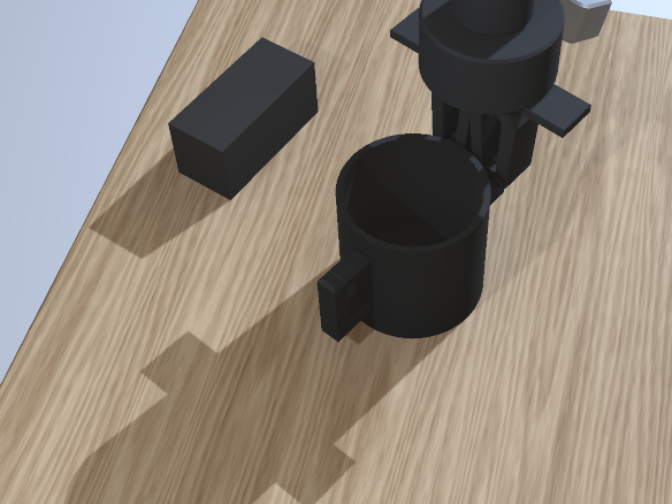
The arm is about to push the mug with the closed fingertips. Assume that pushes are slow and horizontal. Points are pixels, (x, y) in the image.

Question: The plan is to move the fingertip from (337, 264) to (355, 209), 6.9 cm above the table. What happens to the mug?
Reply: It slides, and turns clockwise by about 20° (seen from above).
